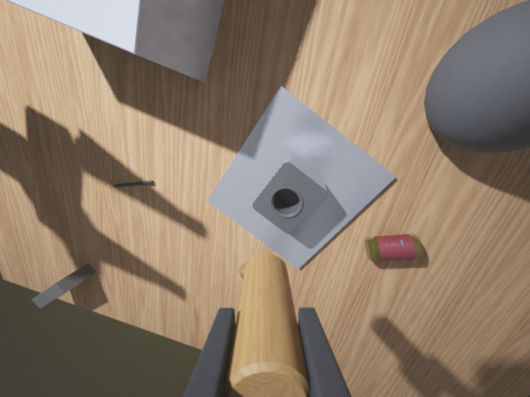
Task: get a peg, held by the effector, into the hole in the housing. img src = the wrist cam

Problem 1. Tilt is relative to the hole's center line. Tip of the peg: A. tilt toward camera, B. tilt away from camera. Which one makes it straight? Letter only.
A
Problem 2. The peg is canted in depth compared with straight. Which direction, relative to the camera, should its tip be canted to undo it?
Toward the camera
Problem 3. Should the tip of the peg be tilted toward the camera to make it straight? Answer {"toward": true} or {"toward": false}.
{"toward": true}
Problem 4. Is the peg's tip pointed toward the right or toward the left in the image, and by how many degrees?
Toward the left, 9.5°
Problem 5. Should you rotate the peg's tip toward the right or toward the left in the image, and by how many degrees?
Toward the right, 9.5°
